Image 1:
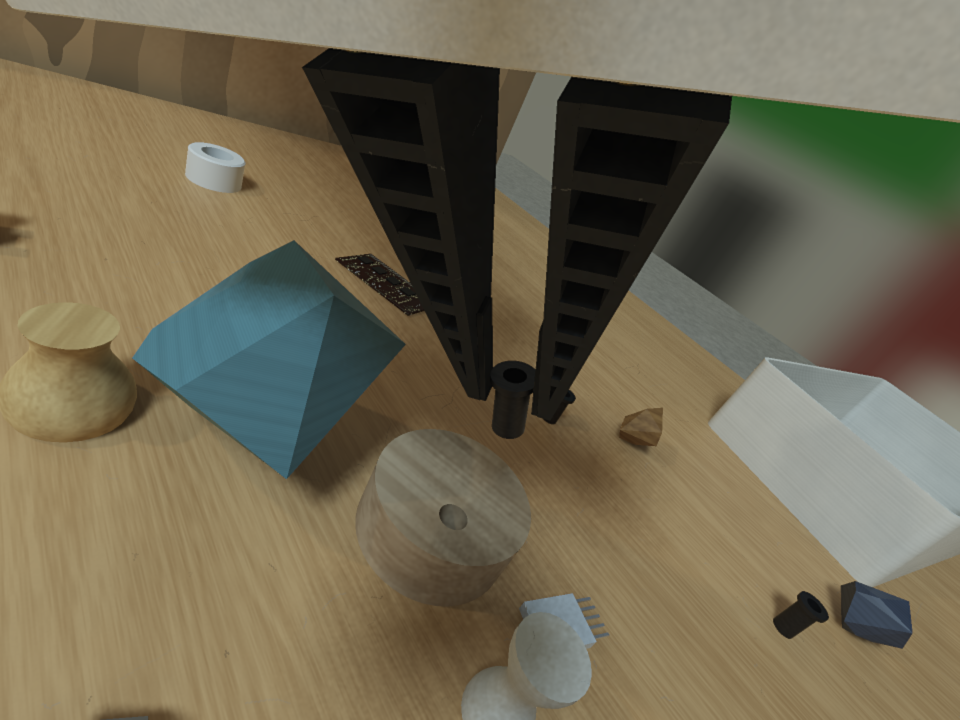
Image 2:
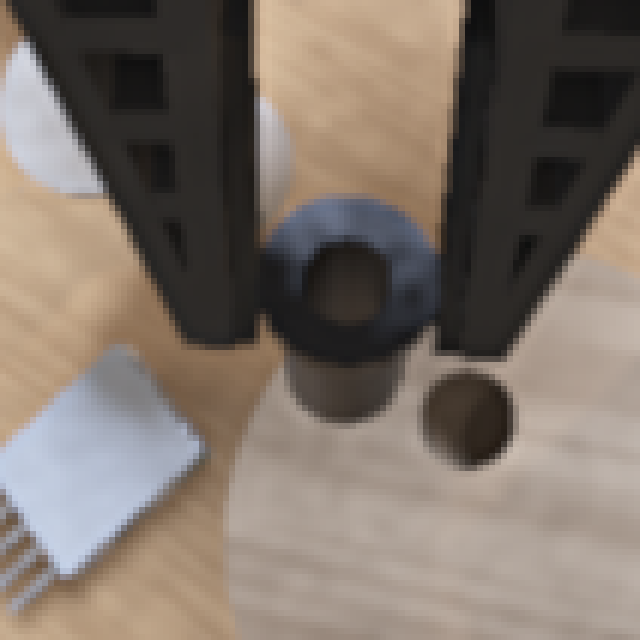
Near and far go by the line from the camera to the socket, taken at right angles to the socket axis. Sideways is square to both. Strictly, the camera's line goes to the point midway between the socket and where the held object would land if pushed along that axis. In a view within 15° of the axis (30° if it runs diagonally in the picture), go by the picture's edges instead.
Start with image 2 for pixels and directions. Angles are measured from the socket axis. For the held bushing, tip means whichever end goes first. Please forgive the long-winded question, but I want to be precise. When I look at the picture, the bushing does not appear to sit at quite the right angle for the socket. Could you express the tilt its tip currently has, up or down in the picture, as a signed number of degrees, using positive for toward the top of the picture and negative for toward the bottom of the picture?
-10.9°
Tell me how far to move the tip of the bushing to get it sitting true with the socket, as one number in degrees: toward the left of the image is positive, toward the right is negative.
-17.7°
